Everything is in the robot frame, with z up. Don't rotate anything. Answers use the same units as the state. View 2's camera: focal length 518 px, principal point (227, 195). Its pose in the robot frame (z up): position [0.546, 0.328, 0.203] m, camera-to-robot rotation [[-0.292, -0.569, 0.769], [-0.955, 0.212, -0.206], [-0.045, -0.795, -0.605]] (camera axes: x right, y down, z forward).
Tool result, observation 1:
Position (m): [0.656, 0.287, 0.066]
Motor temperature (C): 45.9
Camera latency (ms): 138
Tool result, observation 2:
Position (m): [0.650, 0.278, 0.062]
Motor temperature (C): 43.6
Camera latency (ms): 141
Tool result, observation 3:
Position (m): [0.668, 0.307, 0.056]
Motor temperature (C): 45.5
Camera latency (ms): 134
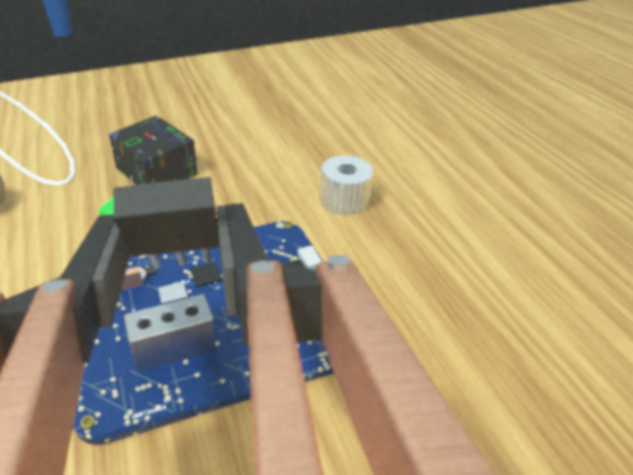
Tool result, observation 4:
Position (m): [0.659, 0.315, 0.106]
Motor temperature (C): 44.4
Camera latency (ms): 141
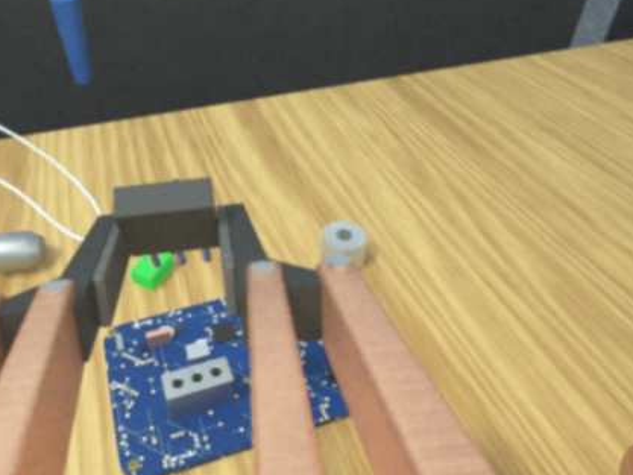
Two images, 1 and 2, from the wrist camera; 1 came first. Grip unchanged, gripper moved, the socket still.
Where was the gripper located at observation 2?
[0.650, 0.278, 0.062]

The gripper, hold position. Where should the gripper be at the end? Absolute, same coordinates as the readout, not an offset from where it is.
[0.659, 0.315, 0.106]

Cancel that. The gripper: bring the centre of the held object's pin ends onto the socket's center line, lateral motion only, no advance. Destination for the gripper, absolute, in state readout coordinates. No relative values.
[0.664, 0.315, 0.106]

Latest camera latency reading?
141 ms
